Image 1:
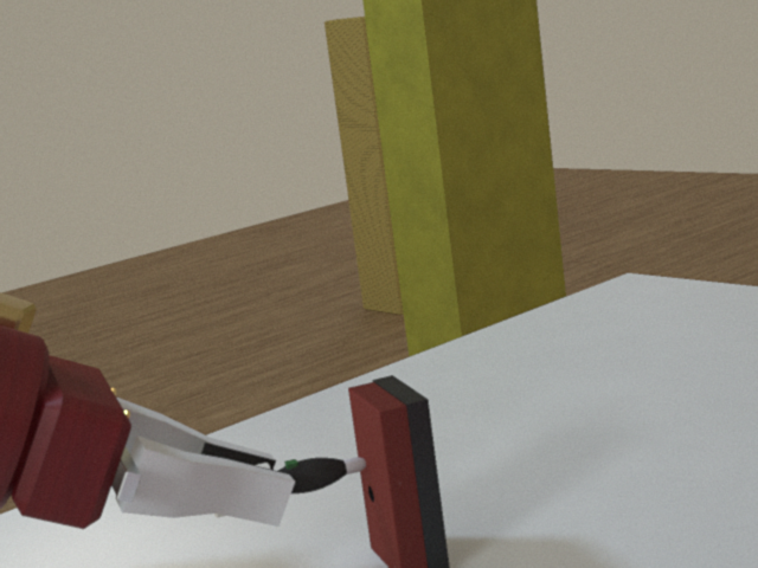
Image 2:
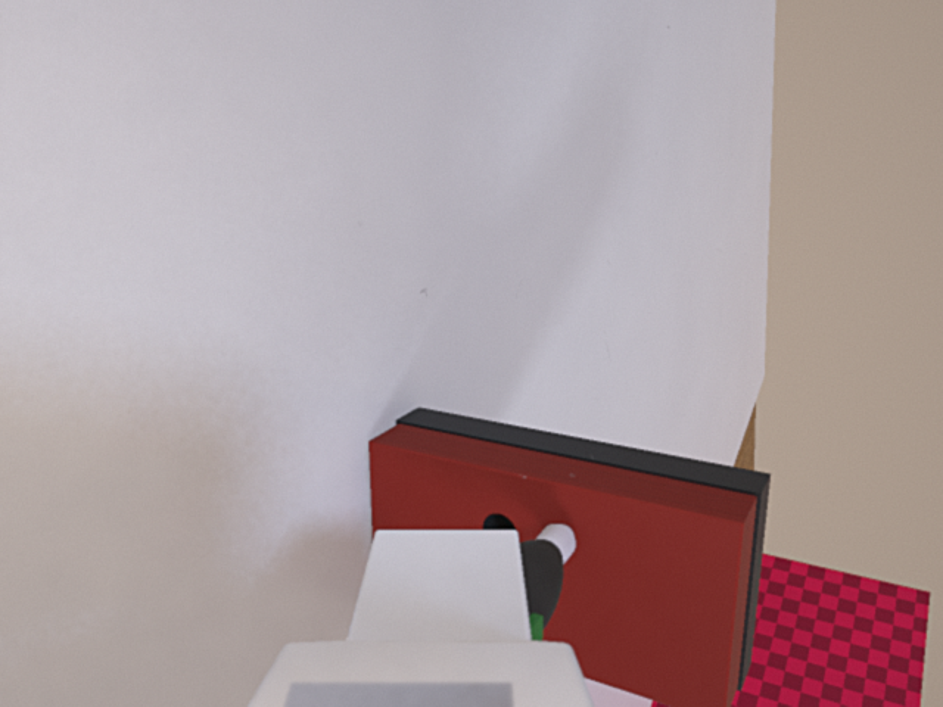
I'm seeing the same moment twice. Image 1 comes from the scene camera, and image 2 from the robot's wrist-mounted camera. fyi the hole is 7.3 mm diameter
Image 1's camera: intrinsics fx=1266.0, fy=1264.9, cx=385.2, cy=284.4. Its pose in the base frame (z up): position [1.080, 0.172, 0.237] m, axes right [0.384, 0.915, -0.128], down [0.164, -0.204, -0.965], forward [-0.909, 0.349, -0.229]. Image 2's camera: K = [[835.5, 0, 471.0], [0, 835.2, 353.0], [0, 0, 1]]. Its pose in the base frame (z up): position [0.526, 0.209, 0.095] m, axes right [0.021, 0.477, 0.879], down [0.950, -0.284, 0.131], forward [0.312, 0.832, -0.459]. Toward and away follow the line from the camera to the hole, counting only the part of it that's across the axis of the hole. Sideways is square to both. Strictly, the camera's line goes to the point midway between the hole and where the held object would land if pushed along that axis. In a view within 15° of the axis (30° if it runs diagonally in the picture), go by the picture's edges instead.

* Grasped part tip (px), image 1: (364, 463)
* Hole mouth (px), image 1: (371, 494)
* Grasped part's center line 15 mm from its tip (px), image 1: (330, 470)
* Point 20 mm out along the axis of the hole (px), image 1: (326, 506)
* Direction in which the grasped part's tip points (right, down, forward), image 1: [0.94, -0.17, 0.31]
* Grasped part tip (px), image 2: (564, 534)
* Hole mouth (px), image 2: (499, 531)
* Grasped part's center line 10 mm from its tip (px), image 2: (543, 559)
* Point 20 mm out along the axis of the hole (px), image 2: (446, 581)
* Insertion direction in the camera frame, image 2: [0.48, -0.25, 0.84]
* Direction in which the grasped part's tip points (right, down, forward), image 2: [0.45, -0.24, 0.86]
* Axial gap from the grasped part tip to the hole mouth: 0.2 mm
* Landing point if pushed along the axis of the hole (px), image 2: (564, 533)
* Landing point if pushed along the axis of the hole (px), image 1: (364, 462)

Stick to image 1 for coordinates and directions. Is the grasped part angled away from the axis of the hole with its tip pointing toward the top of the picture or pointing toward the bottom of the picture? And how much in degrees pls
Down, 2 degrees
